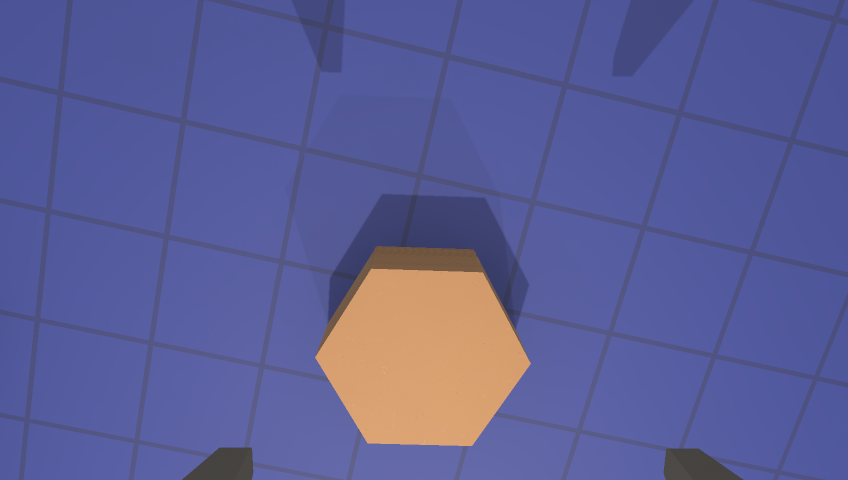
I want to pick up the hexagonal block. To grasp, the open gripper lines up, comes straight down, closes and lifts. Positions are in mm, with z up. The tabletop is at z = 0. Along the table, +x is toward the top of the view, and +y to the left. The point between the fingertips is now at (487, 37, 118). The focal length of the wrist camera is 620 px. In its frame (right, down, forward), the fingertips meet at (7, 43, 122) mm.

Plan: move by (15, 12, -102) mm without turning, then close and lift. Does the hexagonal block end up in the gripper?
No.

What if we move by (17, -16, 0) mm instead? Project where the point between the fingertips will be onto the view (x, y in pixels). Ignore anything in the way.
(543, 378)

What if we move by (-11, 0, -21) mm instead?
(452, 451)

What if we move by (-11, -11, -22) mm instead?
(497, 450)

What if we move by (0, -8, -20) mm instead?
(488, 409)

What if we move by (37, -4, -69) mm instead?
(456, 210)

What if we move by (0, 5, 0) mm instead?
(435, 460)
